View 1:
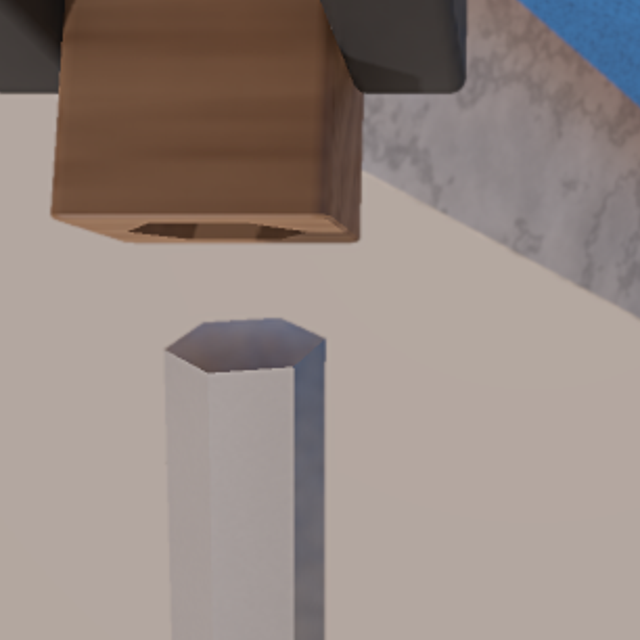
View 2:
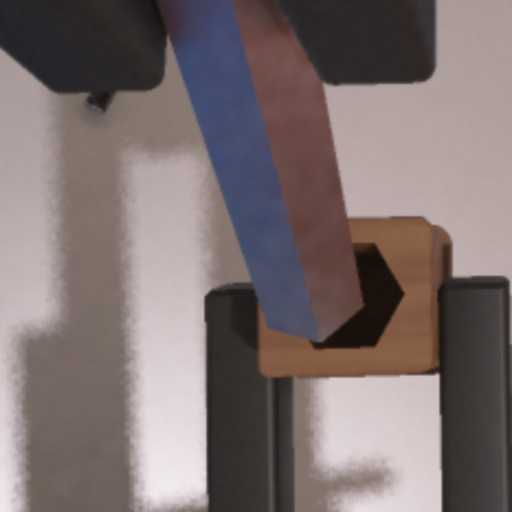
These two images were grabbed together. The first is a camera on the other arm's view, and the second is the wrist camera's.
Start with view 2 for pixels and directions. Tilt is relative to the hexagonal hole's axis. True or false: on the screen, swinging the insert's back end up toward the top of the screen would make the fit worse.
True

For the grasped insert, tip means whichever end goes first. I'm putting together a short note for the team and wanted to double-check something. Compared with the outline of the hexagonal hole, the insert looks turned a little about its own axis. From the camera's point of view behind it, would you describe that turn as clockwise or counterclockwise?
Clockwise

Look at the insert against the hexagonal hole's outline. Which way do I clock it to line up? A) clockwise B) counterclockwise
B

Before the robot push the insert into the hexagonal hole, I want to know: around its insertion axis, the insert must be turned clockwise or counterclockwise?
Counterclockwise

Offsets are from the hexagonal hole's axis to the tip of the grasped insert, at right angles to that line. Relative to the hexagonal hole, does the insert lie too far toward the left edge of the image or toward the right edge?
It lies too far toward the left edge.

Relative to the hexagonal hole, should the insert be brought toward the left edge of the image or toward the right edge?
It should be brought toward the right edge.
